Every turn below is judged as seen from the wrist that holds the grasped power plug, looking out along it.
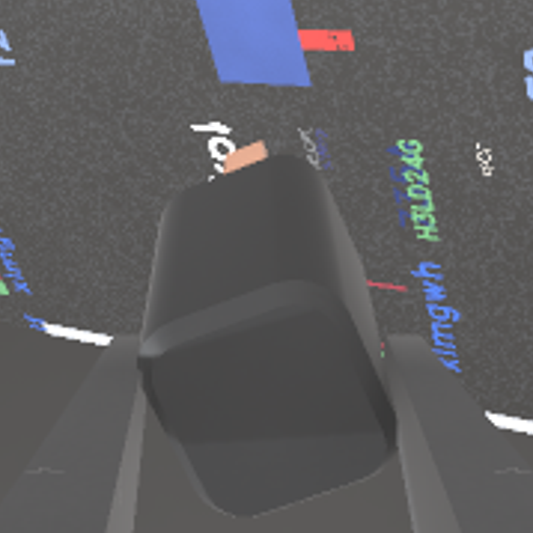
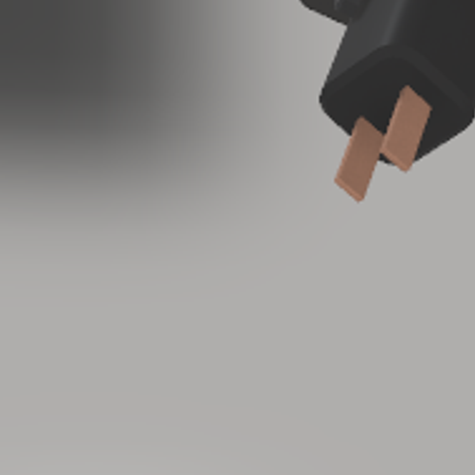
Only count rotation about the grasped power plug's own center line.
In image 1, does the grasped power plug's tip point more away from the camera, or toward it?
away
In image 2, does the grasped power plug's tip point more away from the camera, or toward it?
toward
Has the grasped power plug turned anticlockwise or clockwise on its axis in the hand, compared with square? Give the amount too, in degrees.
23.0° anticlockwise
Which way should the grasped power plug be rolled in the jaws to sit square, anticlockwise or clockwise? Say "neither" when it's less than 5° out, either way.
clockwise
